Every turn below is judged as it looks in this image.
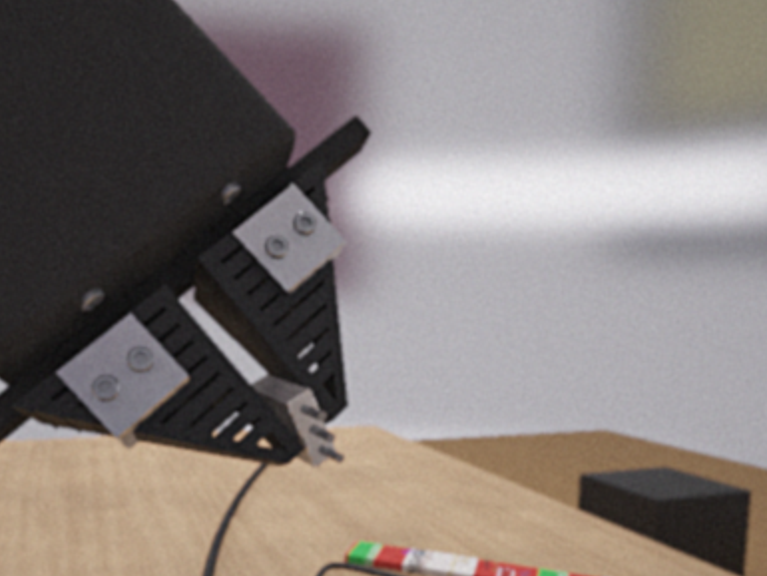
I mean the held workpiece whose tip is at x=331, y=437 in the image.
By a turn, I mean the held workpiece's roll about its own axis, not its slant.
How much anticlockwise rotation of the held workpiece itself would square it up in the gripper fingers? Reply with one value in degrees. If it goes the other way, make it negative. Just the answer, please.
12
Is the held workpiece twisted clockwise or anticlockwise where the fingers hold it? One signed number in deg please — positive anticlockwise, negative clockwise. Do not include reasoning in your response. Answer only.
-12
